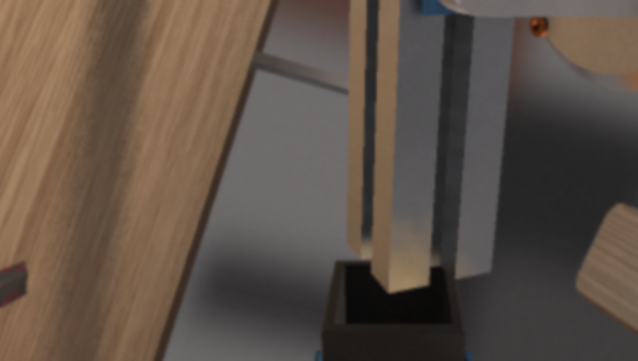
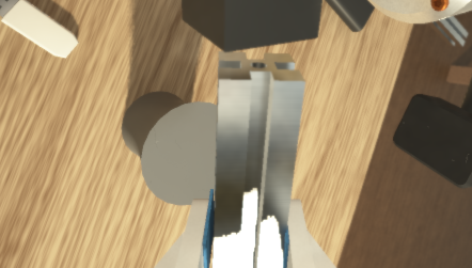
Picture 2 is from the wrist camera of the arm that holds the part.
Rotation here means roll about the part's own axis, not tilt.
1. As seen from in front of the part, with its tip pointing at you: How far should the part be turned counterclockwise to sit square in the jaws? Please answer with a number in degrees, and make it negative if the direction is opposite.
-5.2
